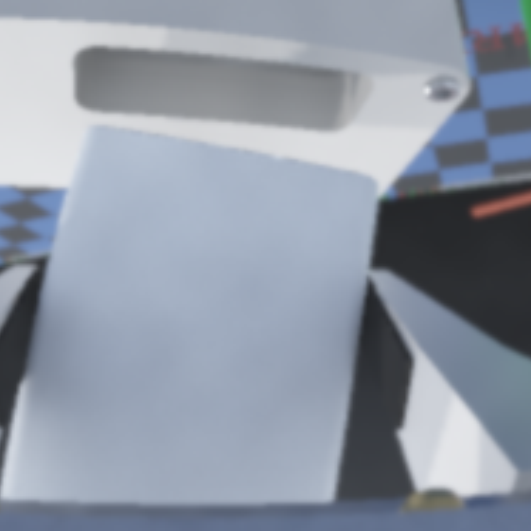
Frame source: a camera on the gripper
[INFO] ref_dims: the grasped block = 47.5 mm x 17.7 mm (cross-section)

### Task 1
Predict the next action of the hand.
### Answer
Tilt the grasped block's rear end 10° to the right and 4° nearer to the camera, pivoting on its leading end. Roll it 7° clockwise, as seen from its rear end. Shift the grasped block 1.6 mm to the left and 3.3 mm nearer to the camera. Then guide it straight in.
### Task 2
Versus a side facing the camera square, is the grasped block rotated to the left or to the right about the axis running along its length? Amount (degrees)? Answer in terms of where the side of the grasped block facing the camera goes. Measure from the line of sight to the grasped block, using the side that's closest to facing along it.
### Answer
2° left
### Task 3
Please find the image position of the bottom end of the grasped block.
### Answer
[230, 168]
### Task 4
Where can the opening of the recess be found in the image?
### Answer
[221, 90]
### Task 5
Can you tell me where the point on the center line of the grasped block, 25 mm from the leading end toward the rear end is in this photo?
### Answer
[200, 315]
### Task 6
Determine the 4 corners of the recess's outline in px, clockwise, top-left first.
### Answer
[72, 44], [382, 76], [344, 134], [74, 111]
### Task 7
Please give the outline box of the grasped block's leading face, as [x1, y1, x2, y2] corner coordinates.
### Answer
[86, 122, 379, 211]
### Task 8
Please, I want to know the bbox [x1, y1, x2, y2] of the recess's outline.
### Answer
[72, 44, 382, 134]
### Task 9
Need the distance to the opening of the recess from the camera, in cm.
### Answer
12.0 cm
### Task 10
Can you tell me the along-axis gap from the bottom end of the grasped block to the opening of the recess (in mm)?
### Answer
13.1
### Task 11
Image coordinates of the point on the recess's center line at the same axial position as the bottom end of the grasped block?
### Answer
[220, 158]
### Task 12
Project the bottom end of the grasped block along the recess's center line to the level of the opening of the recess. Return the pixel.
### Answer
[230, 101]
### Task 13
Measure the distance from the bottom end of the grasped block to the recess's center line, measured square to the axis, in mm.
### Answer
3.6
